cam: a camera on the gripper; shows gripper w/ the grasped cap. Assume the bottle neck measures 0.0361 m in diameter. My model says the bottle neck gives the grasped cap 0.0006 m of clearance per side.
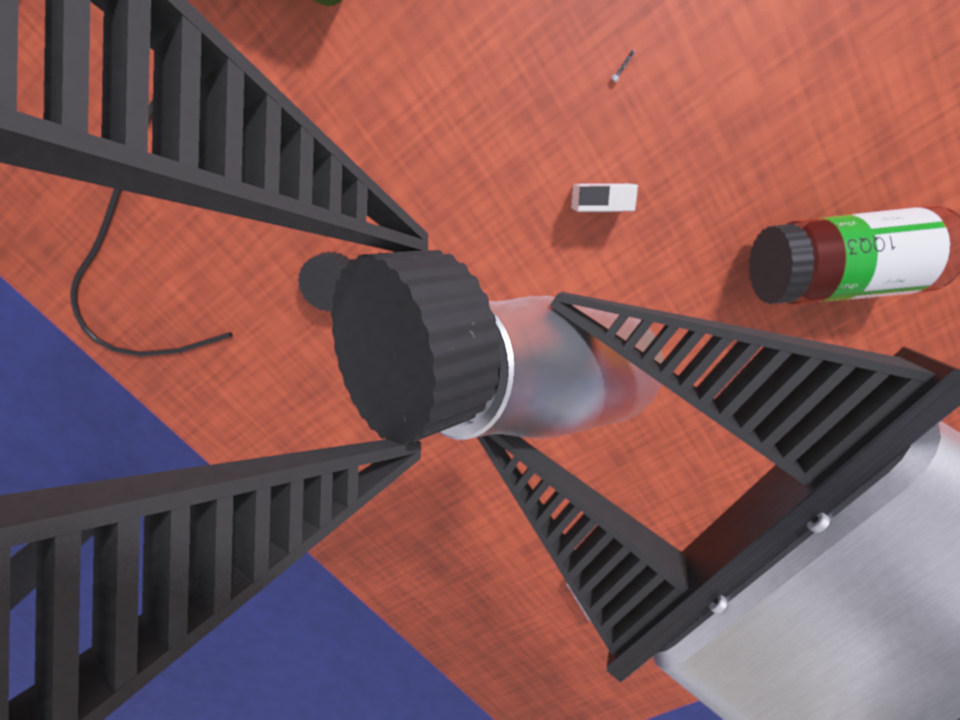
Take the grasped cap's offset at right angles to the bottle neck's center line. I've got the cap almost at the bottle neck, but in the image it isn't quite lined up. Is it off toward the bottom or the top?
top

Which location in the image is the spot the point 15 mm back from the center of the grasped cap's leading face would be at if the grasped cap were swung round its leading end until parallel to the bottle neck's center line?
[388, 335]

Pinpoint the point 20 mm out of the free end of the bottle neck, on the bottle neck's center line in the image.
[391, 368]

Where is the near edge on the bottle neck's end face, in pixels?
[509, 370]

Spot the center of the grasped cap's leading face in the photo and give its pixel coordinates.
[439, 338]

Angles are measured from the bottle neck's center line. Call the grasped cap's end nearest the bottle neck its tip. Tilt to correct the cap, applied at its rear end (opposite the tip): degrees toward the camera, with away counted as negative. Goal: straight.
9°

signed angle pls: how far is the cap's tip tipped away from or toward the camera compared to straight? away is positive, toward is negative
-9°

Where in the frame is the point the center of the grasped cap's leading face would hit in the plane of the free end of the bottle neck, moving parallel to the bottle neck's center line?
[461, 339]

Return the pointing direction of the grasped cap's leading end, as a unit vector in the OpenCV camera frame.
[0.73, -0.21, 0.65]

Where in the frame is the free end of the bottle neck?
[453, 368]

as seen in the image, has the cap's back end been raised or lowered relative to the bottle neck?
it's been lowered.

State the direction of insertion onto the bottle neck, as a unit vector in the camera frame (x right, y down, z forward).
[0.63, 0.01, 0.77]

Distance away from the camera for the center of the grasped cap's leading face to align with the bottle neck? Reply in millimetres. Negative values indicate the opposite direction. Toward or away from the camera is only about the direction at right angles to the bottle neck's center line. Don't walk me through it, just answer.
3

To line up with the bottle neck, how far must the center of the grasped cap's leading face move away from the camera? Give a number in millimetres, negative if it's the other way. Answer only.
3

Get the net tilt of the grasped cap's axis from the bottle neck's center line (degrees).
16°

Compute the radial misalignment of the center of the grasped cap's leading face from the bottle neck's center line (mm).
8 mm
